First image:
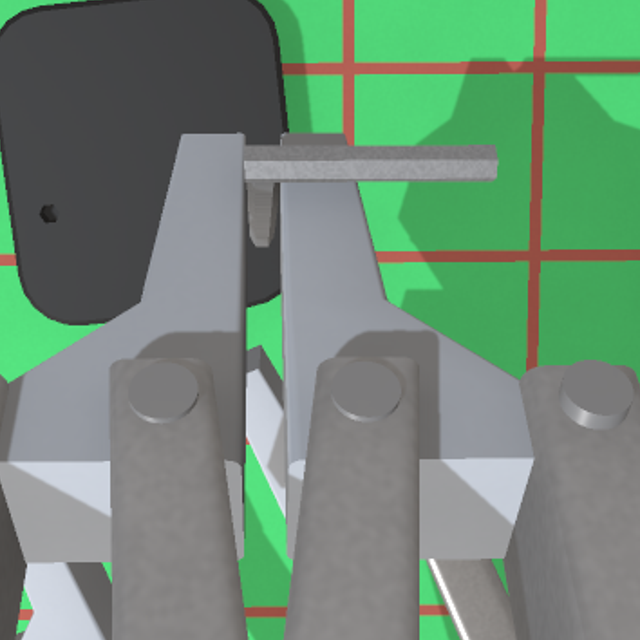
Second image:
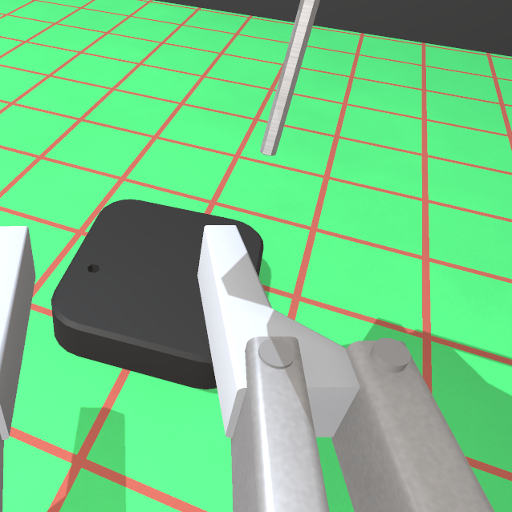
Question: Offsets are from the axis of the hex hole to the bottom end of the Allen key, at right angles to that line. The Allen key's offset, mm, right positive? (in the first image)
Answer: 37.2 mm
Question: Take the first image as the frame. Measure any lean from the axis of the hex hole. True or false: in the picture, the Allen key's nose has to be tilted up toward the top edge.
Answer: True
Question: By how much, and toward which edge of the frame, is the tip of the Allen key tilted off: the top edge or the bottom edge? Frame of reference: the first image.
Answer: 15° toward the bottom edge
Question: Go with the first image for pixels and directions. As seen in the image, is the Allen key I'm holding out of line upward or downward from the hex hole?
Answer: upward
